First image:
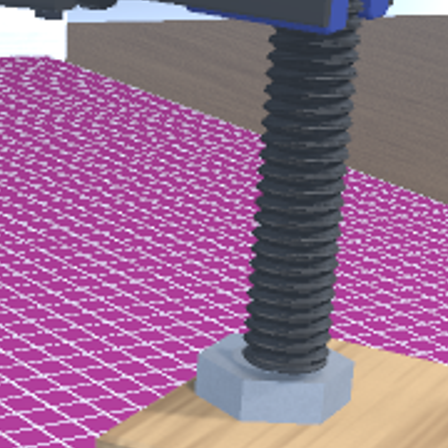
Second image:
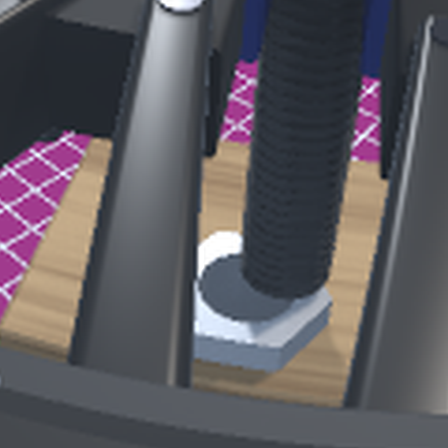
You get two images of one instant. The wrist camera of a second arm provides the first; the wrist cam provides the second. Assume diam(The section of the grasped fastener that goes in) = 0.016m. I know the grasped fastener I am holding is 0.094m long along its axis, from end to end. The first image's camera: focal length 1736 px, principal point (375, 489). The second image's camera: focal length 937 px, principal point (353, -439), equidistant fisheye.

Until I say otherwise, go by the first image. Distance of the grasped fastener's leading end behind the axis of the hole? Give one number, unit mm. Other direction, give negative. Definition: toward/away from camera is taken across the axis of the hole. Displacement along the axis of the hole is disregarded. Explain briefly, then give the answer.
The first image: lower end at (285, 360), hole at (276, 357)
The second image: lower end at (284, 268), hole at (247, 286)
Let g be the gap along the axis, d the offset away from the first image's camera, and s the offset to the right in the first image
s ≈ 1.6 mm
In the first image it looks -0.3 mm out along the axis: 0.94 g + 0.33 d = -0.3
In the second image it looks 6.1 mm across the axis (right is positive): -0.96 d - 0.29 s = 6.1
Solving: g = 2.1 mm, d = -6.8 mm
Final answer: -6.8
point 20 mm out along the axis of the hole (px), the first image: (286, 253)
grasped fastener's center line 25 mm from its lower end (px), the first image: (297, 225)
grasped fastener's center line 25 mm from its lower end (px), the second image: (297, 174)
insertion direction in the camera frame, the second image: [-0.12, 0.99, 0.12]
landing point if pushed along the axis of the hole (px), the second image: (283, 275)
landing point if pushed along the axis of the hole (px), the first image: (284, 370)
